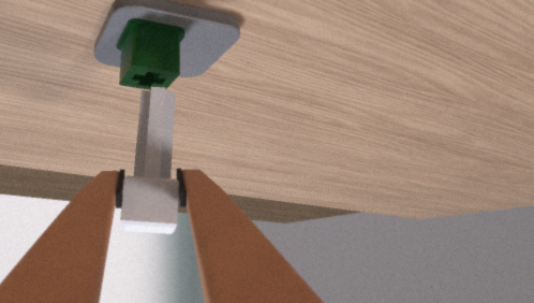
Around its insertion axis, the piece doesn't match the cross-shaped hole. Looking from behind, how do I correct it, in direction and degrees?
Clockwise by 18°

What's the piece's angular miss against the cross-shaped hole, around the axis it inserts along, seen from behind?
18 degrees counterclockwise

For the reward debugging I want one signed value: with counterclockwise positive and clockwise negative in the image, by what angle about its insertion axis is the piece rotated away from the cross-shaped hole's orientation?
18°

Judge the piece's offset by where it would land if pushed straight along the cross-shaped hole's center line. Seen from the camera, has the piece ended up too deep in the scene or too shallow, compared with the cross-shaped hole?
Too shallow

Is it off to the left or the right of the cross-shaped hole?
right

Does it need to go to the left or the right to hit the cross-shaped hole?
left

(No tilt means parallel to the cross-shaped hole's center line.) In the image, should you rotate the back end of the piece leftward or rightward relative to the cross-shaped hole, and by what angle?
Rightward, 3°

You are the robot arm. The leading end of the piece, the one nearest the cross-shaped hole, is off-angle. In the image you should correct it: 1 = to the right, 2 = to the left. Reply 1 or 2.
2
